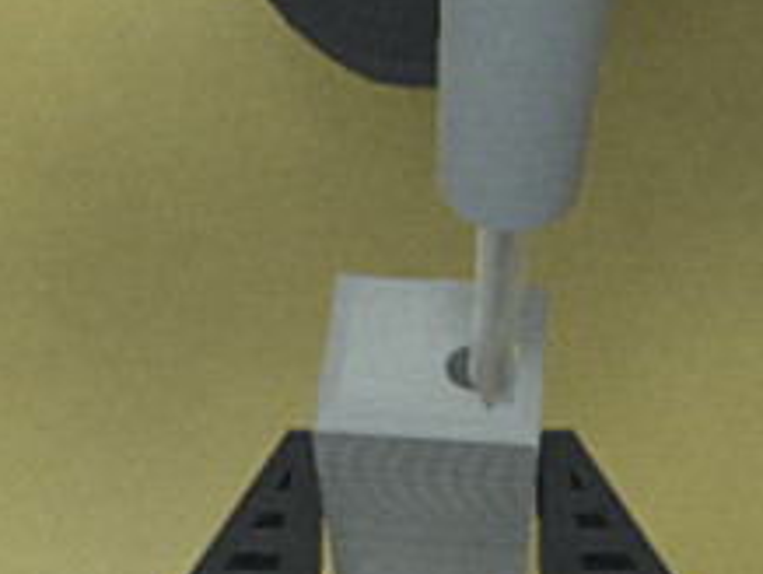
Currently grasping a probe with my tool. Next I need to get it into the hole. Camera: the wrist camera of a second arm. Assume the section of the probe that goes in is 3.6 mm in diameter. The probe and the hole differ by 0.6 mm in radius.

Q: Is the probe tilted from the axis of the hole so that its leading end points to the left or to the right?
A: Left
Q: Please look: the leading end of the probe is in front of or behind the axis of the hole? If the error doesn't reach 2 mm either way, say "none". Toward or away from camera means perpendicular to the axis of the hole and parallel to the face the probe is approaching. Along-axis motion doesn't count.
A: In front
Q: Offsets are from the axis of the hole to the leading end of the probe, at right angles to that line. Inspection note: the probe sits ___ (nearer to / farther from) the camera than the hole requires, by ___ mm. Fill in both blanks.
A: Nearer to, 4.5 mm
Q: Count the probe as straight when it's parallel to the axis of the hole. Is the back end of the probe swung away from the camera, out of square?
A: No
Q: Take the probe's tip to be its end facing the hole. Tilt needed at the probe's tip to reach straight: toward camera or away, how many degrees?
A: Toward, 2°
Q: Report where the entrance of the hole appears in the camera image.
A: (473, 367)
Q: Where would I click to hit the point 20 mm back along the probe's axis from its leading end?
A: (502, 256)
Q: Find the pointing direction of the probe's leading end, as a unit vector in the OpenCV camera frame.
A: [-0.02, 0.50, 0.87]
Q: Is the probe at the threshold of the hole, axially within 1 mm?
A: Yes
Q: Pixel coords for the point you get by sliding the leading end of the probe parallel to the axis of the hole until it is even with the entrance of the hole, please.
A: (487, 410)
